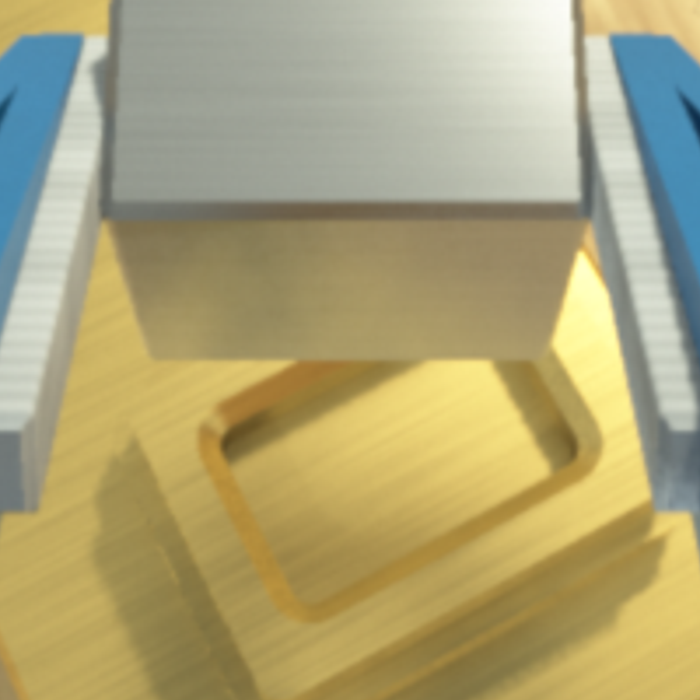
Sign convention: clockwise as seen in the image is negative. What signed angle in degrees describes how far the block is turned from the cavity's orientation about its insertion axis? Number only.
-28
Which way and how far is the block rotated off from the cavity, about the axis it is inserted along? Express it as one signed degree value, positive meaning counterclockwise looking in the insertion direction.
-28°
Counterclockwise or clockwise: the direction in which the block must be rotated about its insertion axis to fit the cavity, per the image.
counterclockwise
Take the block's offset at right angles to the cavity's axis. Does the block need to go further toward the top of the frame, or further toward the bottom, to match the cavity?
Further toward the bottom
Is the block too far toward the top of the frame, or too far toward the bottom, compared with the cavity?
Too far toward the top
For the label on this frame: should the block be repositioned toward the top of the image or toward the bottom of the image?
Bottom
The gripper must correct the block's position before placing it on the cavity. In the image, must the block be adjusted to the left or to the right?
To the right
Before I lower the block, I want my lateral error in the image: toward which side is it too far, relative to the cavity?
The left.
